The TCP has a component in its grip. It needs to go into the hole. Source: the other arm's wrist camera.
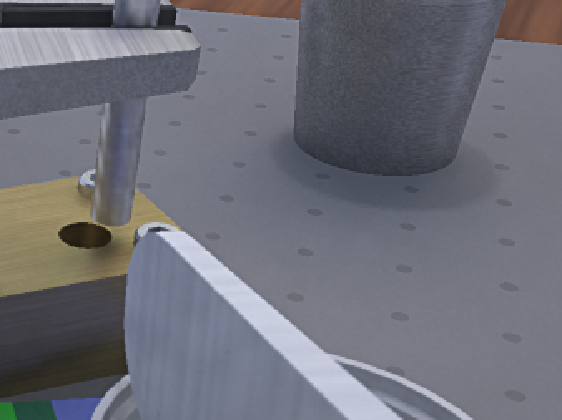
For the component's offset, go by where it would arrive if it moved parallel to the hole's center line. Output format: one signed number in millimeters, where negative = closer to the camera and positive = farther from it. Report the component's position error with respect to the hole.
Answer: 1.1

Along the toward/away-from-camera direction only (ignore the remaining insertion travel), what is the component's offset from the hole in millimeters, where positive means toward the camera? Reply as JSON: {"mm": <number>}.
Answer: {"mm": -1.1}

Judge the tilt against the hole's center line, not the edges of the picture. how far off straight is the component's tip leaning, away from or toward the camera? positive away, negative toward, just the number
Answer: +2°

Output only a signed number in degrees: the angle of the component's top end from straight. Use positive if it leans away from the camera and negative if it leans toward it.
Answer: -2

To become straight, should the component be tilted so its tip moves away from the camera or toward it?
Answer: It should be tilted so its tip moves toward the camera.

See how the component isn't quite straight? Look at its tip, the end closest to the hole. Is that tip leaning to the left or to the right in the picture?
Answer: Left

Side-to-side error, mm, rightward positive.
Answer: 3.4 mm

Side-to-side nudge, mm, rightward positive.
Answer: -3.4 mm
